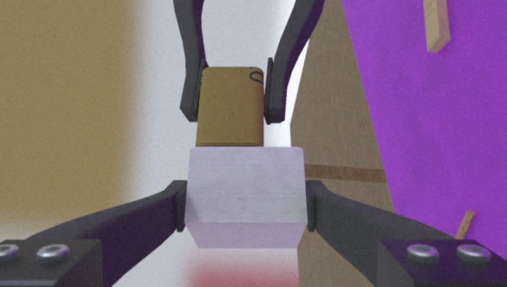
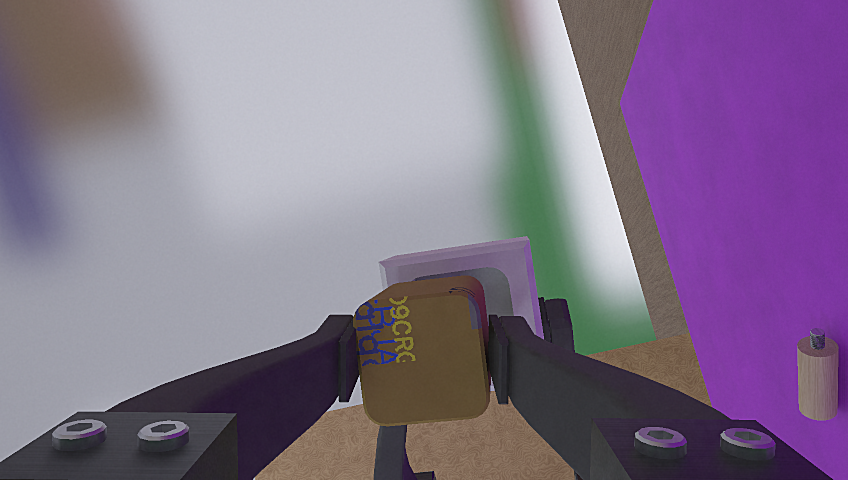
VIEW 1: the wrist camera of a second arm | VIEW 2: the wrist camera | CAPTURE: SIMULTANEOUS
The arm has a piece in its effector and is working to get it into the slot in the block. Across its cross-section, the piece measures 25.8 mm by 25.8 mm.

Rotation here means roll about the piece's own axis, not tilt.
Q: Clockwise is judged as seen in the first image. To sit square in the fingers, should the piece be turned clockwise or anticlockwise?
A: anticlockwise
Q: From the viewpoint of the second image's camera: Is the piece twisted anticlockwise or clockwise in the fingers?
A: anticlockwise
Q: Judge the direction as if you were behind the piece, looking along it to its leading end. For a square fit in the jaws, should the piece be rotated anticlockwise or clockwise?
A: clockwise
